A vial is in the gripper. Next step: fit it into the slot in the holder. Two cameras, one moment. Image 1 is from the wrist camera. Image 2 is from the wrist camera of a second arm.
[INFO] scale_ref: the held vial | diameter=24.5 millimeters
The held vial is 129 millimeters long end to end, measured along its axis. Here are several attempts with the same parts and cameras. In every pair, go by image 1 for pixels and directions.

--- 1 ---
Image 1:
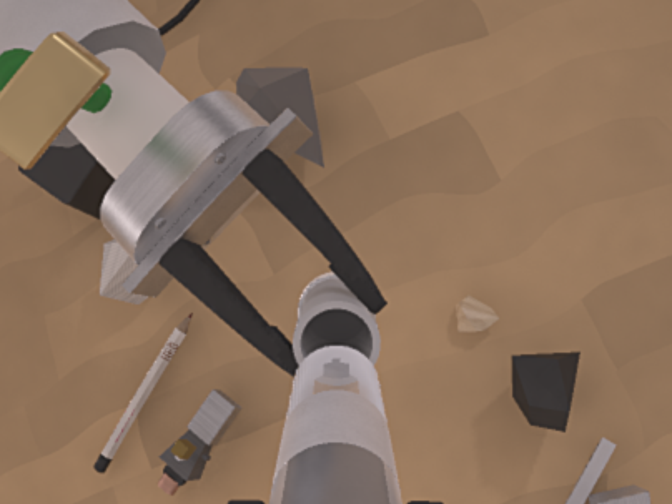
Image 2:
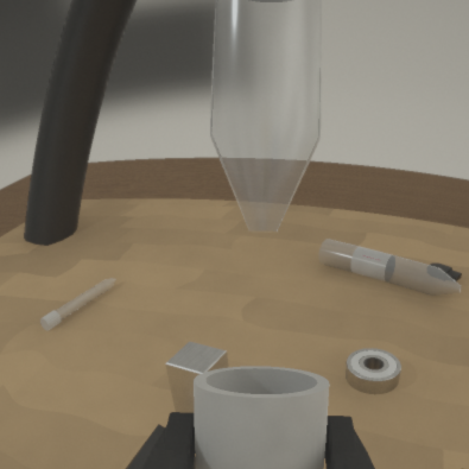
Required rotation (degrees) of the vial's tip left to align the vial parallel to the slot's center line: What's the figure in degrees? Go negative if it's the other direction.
0

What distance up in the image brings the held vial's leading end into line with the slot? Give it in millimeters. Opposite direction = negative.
-0.5

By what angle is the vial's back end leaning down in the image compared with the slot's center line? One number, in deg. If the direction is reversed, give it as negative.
0

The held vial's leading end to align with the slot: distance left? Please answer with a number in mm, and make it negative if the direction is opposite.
0.0

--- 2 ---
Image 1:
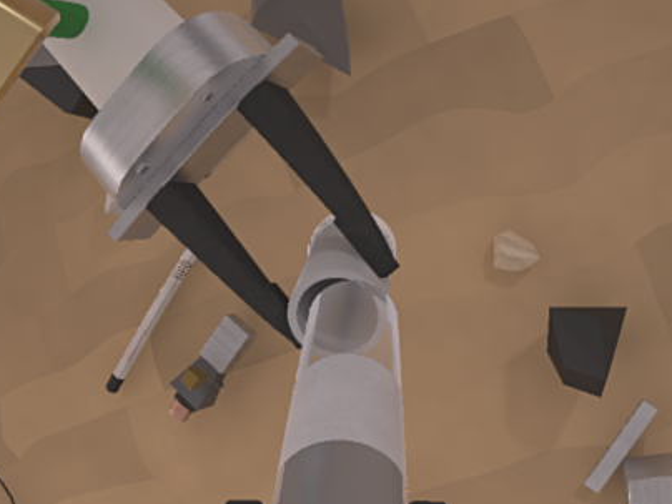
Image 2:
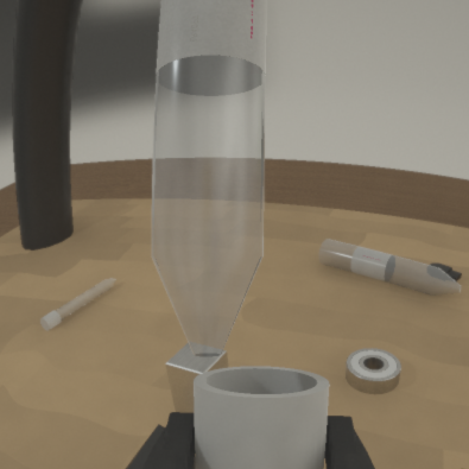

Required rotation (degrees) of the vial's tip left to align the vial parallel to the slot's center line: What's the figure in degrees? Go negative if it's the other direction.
-3

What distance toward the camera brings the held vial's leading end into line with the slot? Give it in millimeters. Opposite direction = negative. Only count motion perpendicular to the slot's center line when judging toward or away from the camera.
-12.2

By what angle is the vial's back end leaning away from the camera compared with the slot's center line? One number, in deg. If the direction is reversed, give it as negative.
1

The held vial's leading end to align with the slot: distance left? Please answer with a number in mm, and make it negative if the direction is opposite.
3.8

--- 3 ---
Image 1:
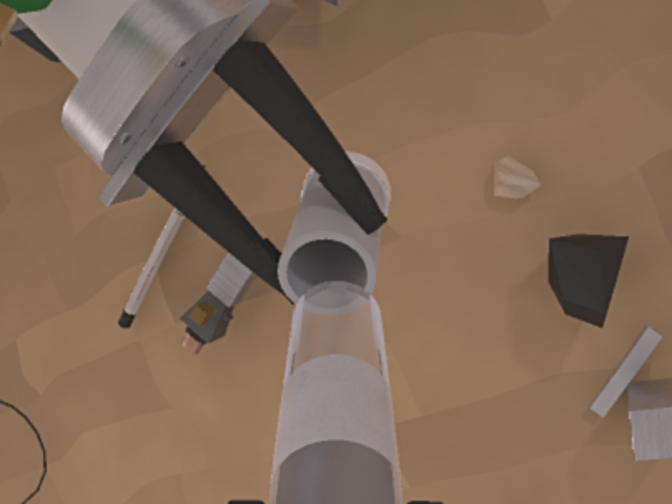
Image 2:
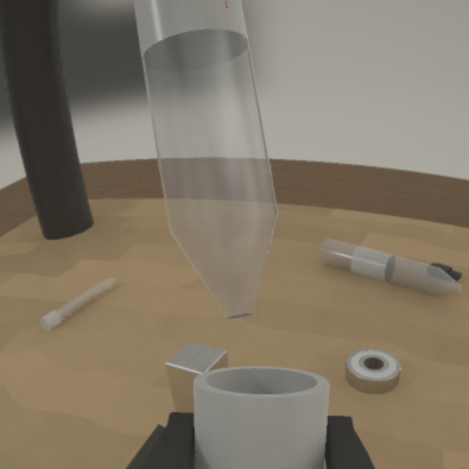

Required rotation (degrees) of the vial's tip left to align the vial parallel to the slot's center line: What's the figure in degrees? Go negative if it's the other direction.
-4

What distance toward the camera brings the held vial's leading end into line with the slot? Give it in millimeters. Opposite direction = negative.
-3.6

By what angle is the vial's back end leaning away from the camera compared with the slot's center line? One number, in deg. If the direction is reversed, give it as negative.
-10

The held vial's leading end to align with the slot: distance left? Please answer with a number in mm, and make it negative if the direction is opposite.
4.3
